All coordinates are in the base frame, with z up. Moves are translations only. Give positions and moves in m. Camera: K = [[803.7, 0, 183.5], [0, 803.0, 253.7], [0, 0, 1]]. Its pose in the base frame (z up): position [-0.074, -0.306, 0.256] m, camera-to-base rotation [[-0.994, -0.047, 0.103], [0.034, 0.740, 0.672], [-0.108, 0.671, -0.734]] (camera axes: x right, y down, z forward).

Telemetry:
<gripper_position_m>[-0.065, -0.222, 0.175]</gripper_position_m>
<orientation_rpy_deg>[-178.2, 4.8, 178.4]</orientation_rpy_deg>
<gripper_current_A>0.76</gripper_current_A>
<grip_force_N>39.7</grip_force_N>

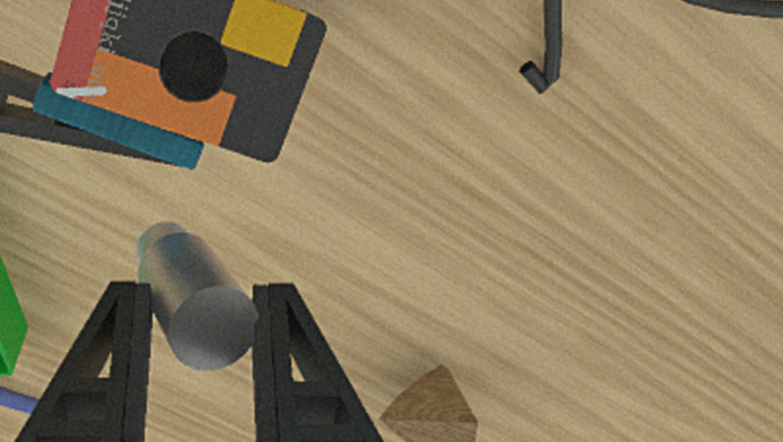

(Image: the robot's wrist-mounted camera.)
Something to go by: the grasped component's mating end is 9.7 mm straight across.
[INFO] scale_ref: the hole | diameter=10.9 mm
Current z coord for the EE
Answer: 0.175 m
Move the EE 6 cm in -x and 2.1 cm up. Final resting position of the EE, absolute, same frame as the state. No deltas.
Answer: [-0.125, -0.222, 0.196]
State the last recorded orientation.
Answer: [-178.2, 4.8, 178.4]
